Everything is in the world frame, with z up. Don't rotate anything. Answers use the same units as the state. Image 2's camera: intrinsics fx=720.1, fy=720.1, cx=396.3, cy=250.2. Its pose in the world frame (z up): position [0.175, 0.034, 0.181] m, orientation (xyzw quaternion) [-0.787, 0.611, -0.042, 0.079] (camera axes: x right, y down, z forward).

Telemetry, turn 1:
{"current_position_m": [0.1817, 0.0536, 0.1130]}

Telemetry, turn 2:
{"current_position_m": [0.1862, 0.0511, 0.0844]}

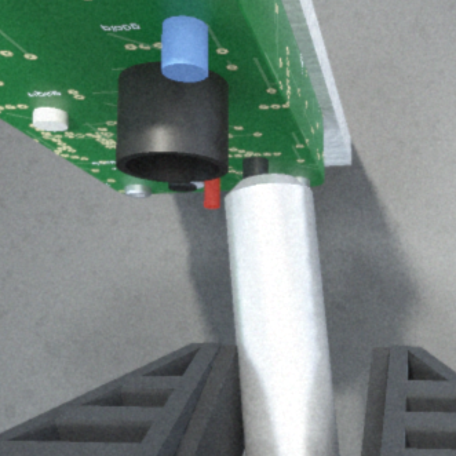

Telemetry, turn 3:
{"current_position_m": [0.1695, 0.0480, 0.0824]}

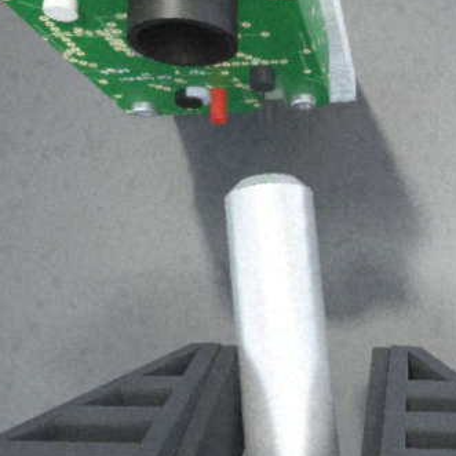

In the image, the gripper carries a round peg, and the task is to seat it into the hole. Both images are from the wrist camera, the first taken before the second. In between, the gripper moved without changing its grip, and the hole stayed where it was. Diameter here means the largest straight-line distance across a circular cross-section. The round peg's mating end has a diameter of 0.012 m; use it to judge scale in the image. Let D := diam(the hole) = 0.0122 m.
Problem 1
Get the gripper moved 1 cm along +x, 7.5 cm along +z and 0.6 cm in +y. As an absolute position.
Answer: [0.1795, 0.0540, 0.1574]
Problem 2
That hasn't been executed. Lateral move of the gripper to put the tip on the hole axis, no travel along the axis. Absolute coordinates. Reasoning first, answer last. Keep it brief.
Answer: Now at [0.1695, 0.0480, 0.0824]
Move by [-0.0030, 0.0100, 0.0049]
x: 0.1695 - 0.0030 = 0.1665
y: 0.0480 + 0.0100 = 0.0580
z: 0.0824 + 0.0049 = 0.0873
So: [0.1665, 0.0580, 0.0873]
